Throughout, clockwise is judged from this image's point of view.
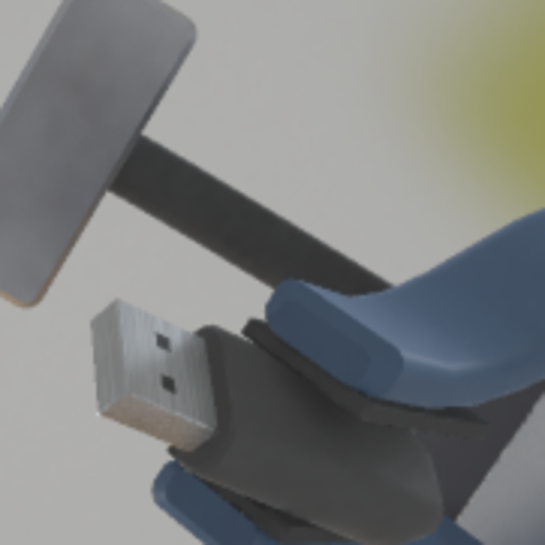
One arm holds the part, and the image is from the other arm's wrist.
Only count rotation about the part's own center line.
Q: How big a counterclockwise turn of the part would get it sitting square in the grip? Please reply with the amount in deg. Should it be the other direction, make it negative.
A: 28.8
